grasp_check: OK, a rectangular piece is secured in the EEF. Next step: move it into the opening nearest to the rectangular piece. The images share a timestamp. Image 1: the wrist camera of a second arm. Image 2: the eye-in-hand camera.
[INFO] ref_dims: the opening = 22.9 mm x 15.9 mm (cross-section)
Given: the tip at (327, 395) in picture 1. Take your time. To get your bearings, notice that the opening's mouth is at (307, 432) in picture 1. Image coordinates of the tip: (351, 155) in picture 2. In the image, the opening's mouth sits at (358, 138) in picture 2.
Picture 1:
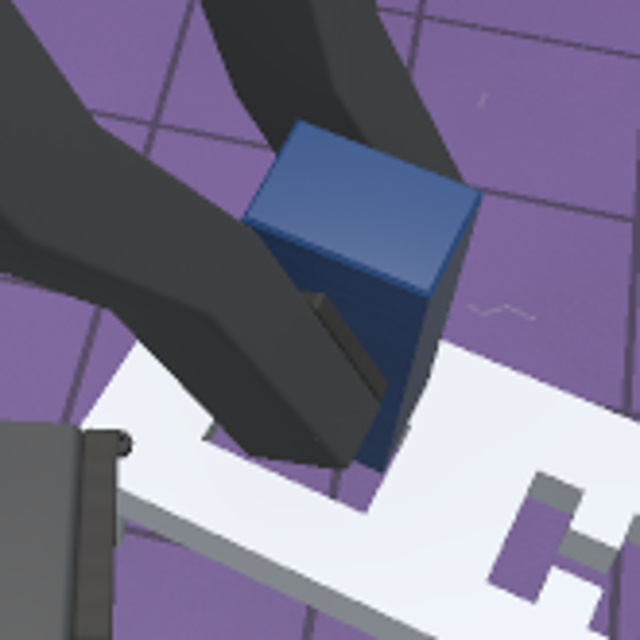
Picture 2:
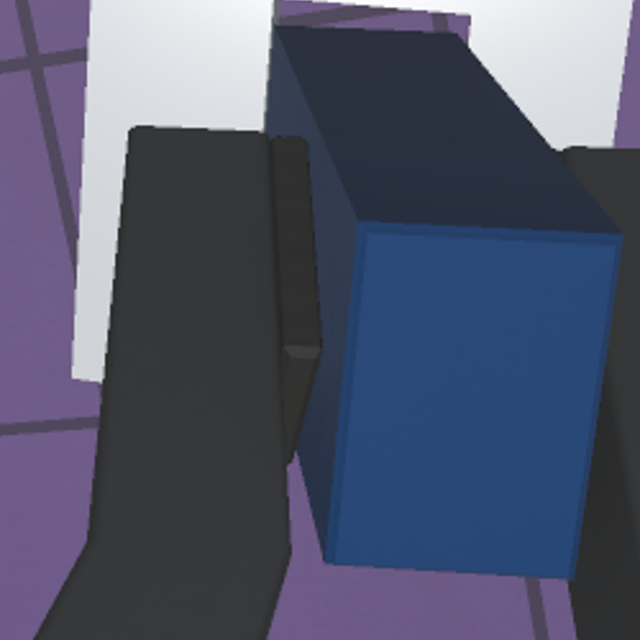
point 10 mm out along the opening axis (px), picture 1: (319, 385)
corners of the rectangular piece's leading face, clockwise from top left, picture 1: (277, 323), (422, 385), (380, 470), (232, 404)
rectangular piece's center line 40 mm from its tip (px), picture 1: (358, 226)
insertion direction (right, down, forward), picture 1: [-0.01, 0.60, 0.80]
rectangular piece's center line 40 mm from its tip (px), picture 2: (454, 374)
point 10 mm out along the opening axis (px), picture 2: (349, 174)
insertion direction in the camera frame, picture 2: [0.28, -0.26, 0.92]
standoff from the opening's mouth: 9 mm
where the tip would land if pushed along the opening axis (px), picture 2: (359, 123)
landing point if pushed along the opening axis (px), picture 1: (316, 436)
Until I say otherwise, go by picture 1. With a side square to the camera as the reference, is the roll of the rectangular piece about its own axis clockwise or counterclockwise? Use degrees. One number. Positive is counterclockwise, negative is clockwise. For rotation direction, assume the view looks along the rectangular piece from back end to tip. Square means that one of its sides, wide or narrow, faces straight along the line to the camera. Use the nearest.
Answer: -15.4
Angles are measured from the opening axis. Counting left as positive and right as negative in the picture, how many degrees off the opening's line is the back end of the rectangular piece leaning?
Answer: 2.4°
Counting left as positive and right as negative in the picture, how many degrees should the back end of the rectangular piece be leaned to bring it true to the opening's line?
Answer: -2.4°
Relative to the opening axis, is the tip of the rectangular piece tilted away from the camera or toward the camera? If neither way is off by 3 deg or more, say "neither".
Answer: away
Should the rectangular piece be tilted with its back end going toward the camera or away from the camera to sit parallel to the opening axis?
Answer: away
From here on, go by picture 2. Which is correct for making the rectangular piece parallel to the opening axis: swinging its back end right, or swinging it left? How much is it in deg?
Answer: left, 12.2 deg
